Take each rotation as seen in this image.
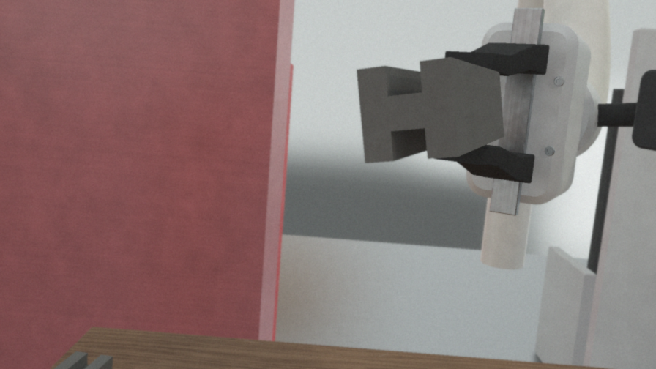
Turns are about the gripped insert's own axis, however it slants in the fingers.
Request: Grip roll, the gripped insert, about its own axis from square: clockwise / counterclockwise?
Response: Counterclockwise
